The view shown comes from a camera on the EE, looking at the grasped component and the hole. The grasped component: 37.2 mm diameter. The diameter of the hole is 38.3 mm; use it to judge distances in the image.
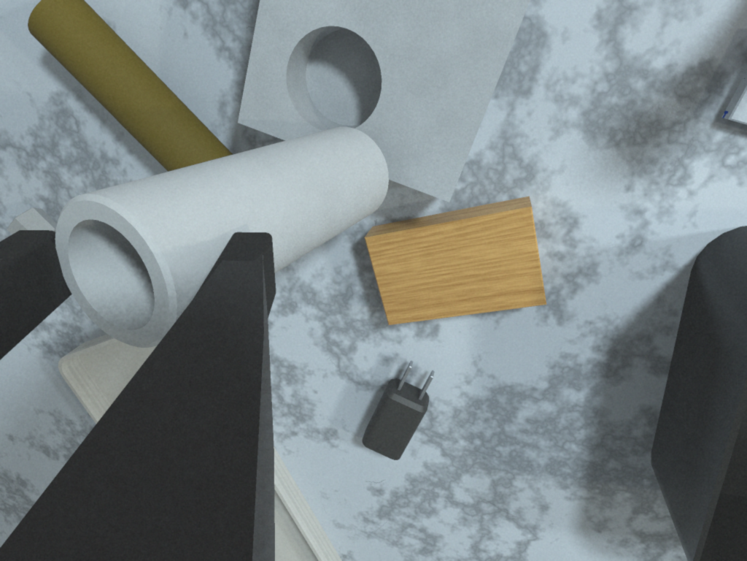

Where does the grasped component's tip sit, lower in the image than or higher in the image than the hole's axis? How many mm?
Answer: Lower, 34 mm
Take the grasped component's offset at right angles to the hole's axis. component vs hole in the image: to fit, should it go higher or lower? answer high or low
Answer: high
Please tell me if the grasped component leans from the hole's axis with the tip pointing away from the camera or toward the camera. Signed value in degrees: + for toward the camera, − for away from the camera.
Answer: +12
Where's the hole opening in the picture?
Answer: [333, 81]
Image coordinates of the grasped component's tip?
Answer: [346, 174]
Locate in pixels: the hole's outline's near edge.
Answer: [377, 58]
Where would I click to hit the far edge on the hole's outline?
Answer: [292, 102]
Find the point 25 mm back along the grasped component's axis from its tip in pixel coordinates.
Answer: [313, 188]
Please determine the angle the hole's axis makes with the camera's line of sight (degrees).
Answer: 17 degrees
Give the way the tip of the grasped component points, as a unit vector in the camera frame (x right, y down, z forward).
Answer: [0.44, -0.38, 0.82]
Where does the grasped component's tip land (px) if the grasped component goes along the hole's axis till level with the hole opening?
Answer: [349, 172]
